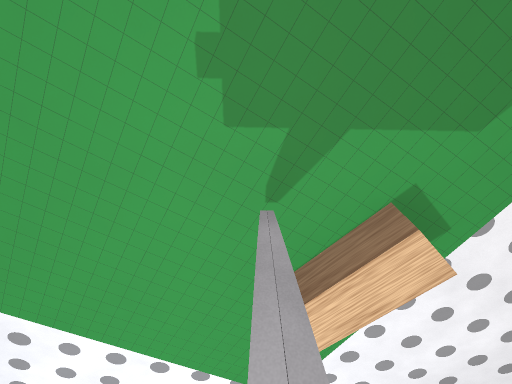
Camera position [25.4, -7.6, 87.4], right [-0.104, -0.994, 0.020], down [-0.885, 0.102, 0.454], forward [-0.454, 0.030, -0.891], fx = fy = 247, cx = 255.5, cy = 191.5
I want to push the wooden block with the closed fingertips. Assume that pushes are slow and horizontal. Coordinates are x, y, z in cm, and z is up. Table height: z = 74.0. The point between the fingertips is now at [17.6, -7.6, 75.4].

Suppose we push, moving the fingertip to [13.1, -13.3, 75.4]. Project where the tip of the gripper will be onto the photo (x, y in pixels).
[358, 267]

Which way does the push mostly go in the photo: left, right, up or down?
right

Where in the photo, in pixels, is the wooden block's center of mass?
[347, 285]

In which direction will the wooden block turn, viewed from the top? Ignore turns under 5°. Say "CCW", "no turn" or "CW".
CW
